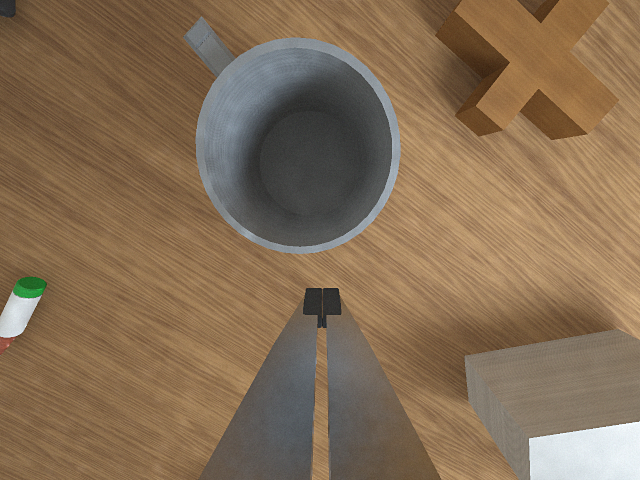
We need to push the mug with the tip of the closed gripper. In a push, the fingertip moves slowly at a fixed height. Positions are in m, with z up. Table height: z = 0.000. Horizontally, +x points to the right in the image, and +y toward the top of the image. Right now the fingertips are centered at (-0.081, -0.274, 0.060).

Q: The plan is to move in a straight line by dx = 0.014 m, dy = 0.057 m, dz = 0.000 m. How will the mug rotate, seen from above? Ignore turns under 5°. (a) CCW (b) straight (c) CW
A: a

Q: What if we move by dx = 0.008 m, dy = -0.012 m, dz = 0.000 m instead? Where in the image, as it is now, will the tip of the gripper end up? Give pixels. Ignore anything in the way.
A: (333, 308)

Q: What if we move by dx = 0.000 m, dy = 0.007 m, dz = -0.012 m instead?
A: (322, 276)

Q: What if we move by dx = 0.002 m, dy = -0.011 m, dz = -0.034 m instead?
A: (325, 286)

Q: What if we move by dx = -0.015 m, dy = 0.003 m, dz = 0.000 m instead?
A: (300, 288)
